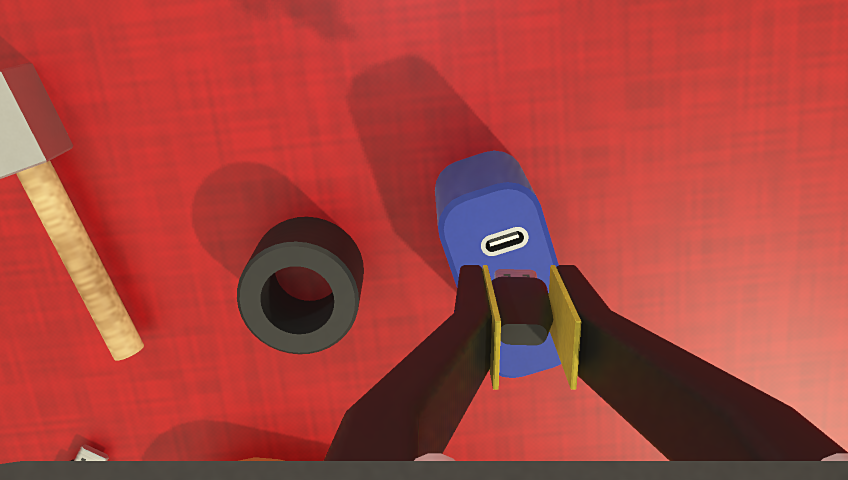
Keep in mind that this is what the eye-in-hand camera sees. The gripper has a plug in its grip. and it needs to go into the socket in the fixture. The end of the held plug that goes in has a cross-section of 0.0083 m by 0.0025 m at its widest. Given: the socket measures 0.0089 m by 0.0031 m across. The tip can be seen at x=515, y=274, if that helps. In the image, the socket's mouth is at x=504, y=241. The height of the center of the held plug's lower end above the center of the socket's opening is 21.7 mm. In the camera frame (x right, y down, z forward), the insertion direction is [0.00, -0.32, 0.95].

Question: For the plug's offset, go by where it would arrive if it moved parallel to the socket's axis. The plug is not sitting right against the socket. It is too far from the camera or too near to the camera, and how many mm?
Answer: Too near to the camera, by 0.6 mm.
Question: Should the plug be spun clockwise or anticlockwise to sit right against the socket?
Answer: anticlockwise
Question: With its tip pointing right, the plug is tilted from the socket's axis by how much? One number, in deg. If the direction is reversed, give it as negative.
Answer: 4
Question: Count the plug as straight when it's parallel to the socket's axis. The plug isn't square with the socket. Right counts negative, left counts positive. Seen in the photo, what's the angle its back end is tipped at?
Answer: 4°
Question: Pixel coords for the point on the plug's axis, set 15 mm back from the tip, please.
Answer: x=519, y=307
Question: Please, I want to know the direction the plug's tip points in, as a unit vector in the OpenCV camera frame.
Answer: [0.07, -0.35, 0.93]
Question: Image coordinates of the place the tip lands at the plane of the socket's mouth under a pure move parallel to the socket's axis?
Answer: x=503, y=239
